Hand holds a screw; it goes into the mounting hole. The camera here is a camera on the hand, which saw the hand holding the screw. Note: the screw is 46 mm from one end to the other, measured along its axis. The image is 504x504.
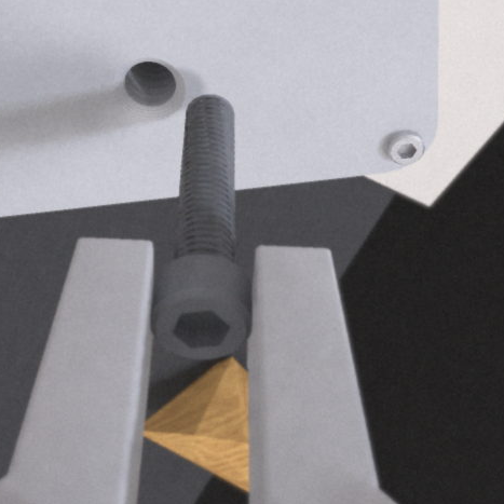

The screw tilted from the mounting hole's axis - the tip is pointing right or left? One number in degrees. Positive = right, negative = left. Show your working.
Tip at (210, 114)
30 mm back along its center line: (204, 240)
If it were straight, that would be at (204, 238)
The difference has a component of 0.3 px right
At about 7.53 px/mm, that's 0.3 / 7.53 = 0.0 mm
Its tail end leans asin(0.0 / 30) = 0° that way
=> 0

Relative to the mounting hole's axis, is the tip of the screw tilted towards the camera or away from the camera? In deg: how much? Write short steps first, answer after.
Tip at (210, 114)
30 mm back along its center line: (204, 240)
If it were straight, that would be at (204, 238)
The difference has a component of 1.3 px away from the camera
At about 5.7 px/mm, that's 1.3 / 5.7 = 0.2 mm
Its tail end leans asin(0.2 / 30) = 0° that way
=> 0 deg

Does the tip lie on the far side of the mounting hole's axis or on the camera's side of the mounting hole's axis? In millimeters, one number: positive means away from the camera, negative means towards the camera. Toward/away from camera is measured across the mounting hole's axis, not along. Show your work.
Tip at (210, 114), mounting hole at (149, 89)
Gap along the axis ≈ 7.4 mm
Pushed straight in, it lands at (211, 89)
Its miss has a component of 6.9 px towards the camera
Scale that way ≈ 5.27 px/mm
Offset = 6.9 / 5.27 = 1.3 mm
=> -1.3

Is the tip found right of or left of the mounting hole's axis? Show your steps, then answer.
Tip at (210, 114), mounting hole at (149, 89)
Gap along the axis ≈ 7.4 mm
Pushed straight in, it lands at (211, 89)
Its miss has a component of 61.8 px right
Scale that way ≈ 6.11 px/mm
Offset = 61.8 / 6.11 = 10.1 mm
=> right

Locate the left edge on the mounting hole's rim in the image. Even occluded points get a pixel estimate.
(123, 87)

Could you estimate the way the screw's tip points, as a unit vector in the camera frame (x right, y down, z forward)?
[0.01, -0.67, 0.74]

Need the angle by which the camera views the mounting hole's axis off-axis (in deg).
32

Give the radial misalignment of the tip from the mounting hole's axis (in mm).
10.2
